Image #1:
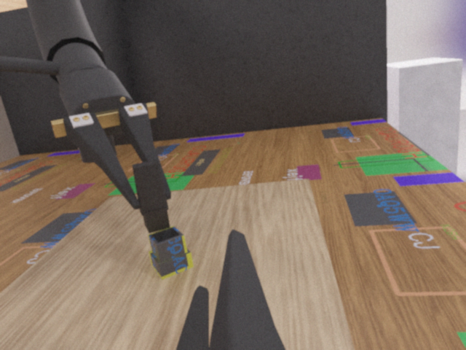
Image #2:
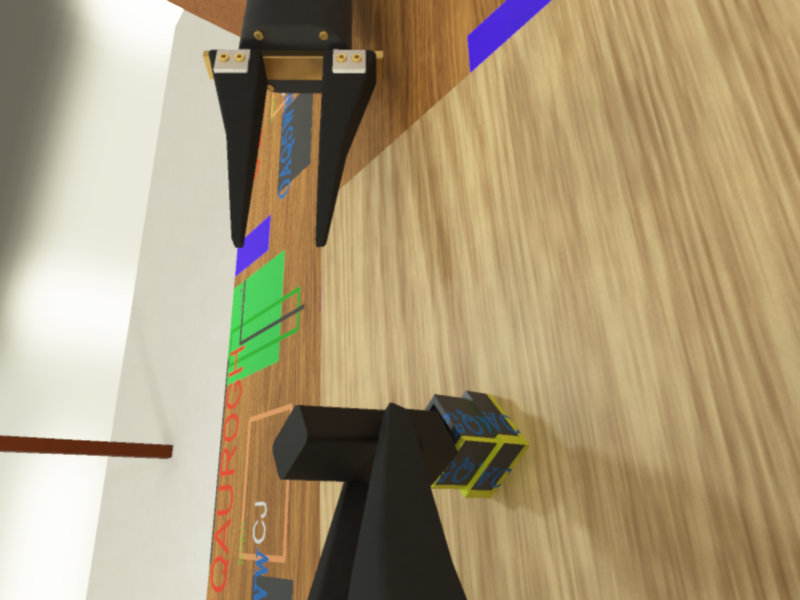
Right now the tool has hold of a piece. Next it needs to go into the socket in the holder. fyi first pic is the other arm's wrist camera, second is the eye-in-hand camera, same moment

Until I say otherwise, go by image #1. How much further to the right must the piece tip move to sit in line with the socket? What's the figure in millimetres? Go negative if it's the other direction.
4.8
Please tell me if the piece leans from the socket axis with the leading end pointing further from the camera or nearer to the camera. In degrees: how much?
0°
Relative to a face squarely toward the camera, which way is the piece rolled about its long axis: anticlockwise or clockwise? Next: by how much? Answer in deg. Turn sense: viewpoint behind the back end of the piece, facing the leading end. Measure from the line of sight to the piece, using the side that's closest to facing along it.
anticlockwise, 8°
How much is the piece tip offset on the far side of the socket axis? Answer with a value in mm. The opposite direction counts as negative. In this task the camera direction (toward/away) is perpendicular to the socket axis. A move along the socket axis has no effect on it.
6.3
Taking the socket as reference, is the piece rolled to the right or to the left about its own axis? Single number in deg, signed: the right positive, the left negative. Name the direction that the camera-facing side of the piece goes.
-6
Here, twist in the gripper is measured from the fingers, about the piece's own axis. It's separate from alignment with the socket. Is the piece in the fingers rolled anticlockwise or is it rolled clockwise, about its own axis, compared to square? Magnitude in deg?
clockwise, 6°
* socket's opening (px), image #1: (165, 234)
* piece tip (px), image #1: (157, 226)
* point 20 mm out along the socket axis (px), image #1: (160, 210)
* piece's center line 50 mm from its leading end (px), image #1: (145, 165)
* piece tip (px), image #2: (435, 448)
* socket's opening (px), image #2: (432, 440)
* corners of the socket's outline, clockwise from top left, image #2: (433, 403), (457, 440), (431, 478), (409, 440)
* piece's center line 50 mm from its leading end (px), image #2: (292, 442)
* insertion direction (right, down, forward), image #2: [0.79, 0.20, 0.58]
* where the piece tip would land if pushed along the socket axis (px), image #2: (447, 449)
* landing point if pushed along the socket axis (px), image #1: (158, 232)
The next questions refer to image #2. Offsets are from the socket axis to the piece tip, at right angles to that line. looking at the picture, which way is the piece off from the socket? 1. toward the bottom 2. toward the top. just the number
1
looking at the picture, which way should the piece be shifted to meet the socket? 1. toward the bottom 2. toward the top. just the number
2
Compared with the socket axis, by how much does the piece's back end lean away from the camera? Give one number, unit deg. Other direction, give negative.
1
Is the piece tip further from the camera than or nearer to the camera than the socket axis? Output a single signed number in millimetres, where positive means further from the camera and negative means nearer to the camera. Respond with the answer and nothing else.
-7.5
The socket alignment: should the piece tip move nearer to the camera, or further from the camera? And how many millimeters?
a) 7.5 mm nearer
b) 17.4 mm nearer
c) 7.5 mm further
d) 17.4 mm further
c
